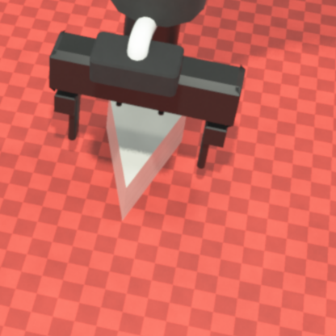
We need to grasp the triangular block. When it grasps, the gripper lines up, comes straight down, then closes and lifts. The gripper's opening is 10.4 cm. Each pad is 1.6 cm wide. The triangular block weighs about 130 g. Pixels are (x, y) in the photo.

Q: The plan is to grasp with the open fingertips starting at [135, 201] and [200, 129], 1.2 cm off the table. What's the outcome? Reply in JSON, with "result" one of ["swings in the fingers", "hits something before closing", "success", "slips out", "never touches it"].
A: {"result": "hits something before closing"}
